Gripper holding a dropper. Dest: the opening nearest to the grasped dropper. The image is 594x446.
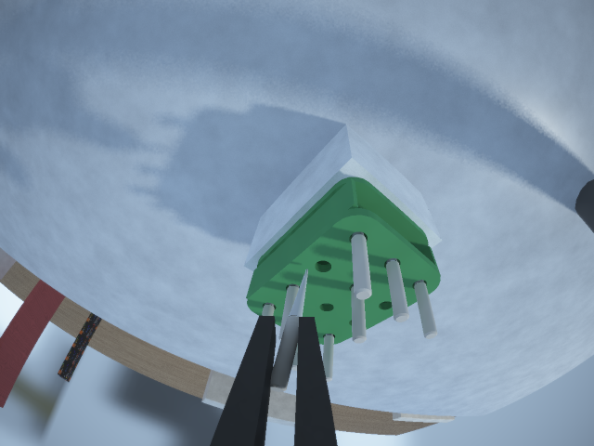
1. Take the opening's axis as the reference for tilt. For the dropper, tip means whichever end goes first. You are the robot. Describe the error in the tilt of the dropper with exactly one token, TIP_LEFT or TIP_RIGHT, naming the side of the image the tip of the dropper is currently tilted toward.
TIP_RIGHT

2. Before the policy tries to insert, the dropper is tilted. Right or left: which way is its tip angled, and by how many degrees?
Right, 5.3 degrees

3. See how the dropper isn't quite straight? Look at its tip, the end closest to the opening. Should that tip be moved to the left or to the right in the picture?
Left

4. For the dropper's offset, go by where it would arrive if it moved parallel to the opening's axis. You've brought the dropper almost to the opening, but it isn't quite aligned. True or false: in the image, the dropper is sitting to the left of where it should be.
True

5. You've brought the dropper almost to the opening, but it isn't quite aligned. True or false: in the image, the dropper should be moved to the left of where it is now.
False

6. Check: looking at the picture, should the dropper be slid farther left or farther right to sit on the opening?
Farther right
